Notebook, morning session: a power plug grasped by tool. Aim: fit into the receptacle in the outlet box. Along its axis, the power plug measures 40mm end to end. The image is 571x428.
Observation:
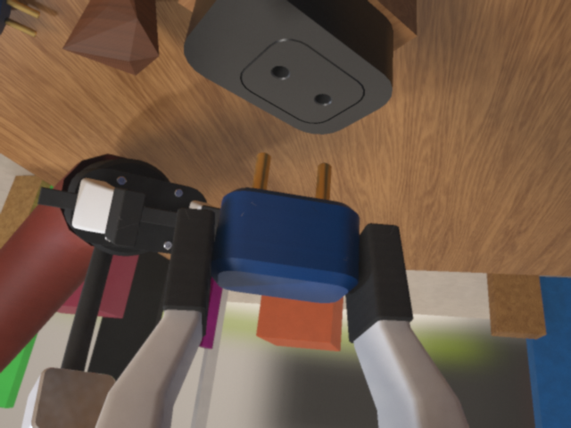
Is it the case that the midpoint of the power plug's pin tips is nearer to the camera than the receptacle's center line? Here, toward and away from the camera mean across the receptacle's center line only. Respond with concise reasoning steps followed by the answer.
Tip at (294, 160), receptacle at (302, 86)
Gap along the axis ≈ 30.2 mm
Pushed straight in, it lands at (303, 82)
Its miss has a component of 4.4 px nearer to the camera
Scale that way ≈ 1.99 px/mm
Offset = 4.4 / 1.99 = 2.2 mm
Final answer: Yes
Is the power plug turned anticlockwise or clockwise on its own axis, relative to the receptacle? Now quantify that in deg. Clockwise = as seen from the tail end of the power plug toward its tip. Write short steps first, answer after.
Across its tip, its midline runs from (257, 154) to (331, 166)
Matched to the receptacle, that would run from (264, 144) to (322, 175)
So it's rolled about 30° anticlockwise
Final answer: 30° anticlockwise
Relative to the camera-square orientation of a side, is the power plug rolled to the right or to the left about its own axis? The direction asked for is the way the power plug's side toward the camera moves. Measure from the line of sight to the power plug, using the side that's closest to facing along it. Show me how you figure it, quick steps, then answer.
Across its tip, its midline runs from (257, 154) to (331, 166)
Square to the camera, that would run from (257, 156) to (332, 164)
So it's rolled about 7° to the right
Final answer: Right
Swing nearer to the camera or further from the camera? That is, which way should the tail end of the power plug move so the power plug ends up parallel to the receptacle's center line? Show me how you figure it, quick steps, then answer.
Tip at (294, 160)
30 mm back along its center line: (285, 251)
If it were straight, that would be at (283, 253)
The difference has a component of 1.5 px nearer to the camera
At about 1.08 px/mm, that's 1.5 / 1.08 = 1.4 mm
Its tail end leans asin(1.4 / 30) = 3° that way, so its tip points further from the camera
Final answer: Further
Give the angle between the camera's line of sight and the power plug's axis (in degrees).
57
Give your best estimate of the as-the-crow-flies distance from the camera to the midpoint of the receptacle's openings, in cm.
14.9 cm
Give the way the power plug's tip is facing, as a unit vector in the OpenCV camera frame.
[0.10, -0.90, 0.43]
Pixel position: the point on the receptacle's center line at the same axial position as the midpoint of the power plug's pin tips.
(293, 164)
